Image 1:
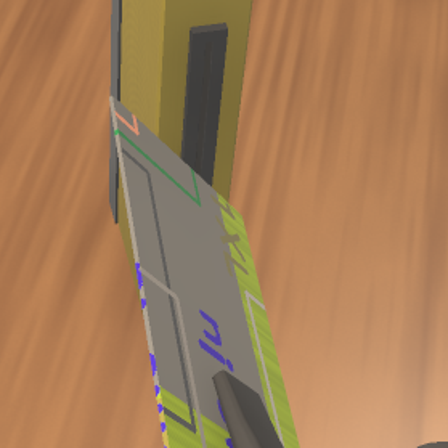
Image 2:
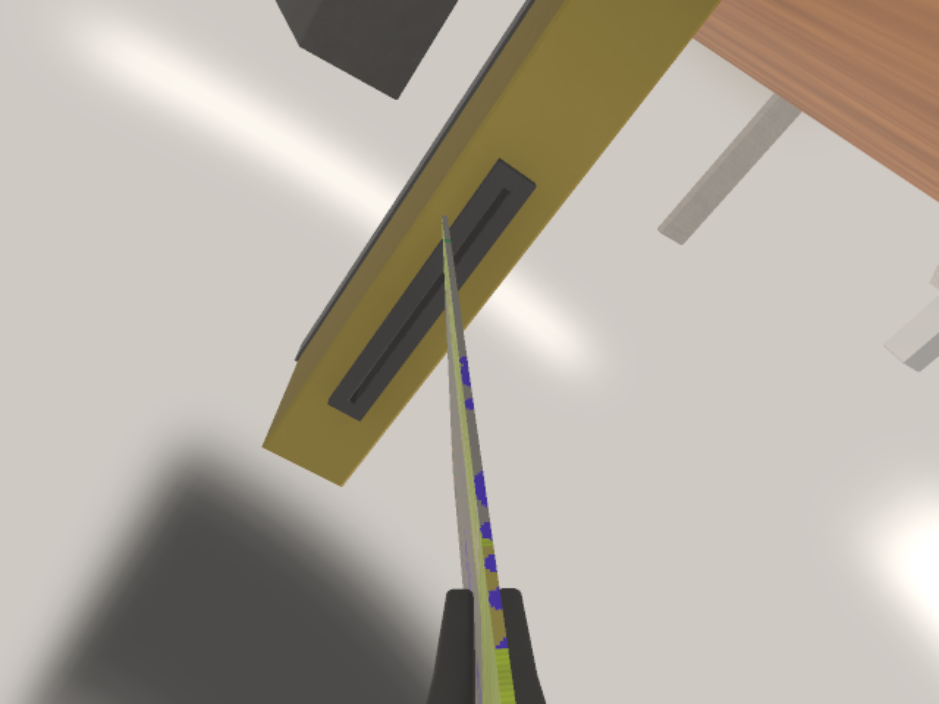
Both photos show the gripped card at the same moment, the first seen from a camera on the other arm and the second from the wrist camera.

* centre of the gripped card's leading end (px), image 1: (179, 159)
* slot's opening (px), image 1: (201, 130)
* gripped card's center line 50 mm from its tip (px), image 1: (220, 354)
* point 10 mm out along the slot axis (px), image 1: (213, 162)
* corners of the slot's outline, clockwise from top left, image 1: (206, 46), (212, 45), (197, 204), (192, 205)
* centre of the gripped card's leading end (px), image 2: (450, 355)
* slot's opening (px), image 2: (422, 305)
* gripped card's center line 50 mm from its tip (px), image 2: (472, 572)
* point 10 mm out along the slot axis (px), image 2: (419, 329)
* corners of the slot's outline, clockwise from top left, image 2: (500, 191), (507, 196), (356, 400), (351, 397)
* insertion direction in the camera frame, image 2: [0.01, -0.50, 0.86]
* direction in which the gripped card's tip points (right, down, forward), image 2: [-0.08, -0.53, 0.84]
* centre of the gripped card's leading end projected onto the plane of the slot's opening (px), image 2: (451, 331)
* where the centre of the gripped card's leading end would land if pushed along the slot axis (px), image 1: (169, 130)

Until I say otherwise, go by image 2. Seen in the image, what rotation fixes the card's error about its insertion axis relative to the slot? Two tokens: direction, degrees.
clockwise 36

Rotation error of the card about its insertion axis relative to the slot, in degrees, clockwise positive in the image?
-36

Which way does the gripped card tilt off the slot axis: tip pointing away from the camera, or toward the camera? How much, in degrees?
toward, 1 degree

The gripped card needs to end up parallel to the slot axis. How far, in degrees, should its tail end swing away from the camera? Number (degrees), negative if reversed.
-1

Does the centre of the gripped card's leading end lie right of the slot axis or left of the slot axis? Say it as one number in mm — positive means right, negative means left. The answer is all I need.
+6

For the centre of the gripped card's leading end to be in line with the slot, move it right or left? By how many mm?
left, 6 mm

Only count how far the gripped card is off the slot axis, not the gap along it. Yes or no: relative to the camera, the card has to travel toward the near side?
Yes

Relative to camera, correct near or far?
Near

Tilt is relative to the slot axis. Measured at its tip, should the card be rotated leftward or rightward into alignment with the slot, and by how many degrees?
Rightward, 5°
